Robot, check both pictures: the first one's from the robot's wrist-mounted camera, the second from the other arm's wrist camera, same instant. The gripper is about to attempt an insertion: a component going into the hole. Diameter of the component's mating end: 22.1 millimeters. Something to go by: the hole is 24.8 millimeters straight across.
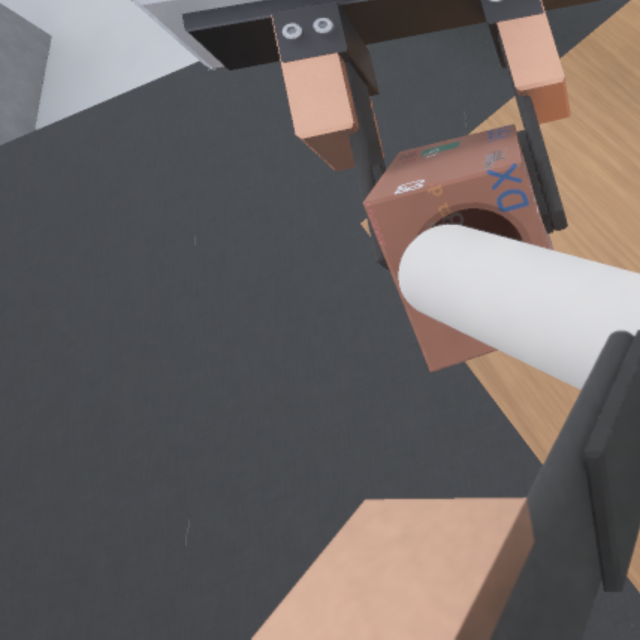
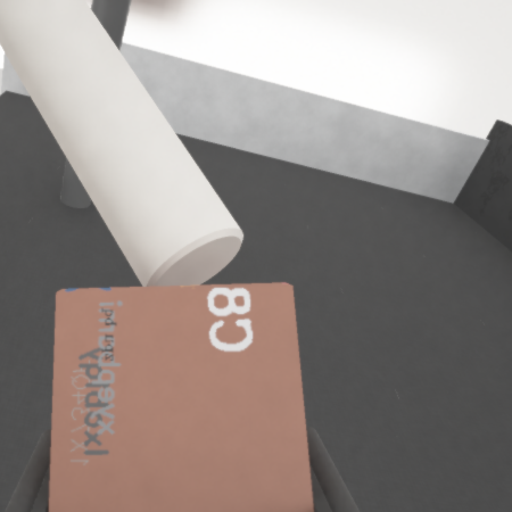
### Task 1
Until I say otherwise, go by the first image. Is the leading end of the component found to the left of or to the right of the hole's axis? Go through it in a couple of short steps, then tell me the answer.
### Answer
Leading end at (445, 269), hole at (474, 257)
Gap along the axis ≈ 9.9 mm
Pushed straight in, it lands at (447, 257)
Its miss has a component of 26.0 px left
Scale that way ≈ 4.29 px/mm
Offset = 26.0 / 4.29 = 6.1 mm
Final answer: Left

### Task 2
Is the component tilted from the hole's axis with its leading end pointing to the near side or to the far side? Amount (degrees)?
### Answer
11° to the far side

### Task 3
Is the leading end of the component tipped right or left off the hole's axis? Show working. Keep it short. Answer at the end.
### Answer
Leading end at (445, 269)
50 mm back along its center line: (561, 312)
If it were straight, that would be at (427, 362)
The difference has a component of 127.1 px right
At about 5.8 px/mm, that's 127.1 / 5.8 = 21.9 mm
Its back end leans asin(21.9 / 50) = 26° that way, so its leading end points left
Final answer: Left
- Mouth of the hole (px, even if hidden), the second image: (169, 320)
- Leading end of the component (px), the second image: (197, 268)
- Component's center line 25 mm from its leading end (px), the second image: (137, 173)
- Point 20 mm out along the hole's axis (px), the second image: (167, 227)
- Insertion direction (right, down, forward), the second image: [0.02, 0.96, -0.27]
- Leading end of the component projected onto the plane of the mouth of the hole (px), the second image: (199, 316)
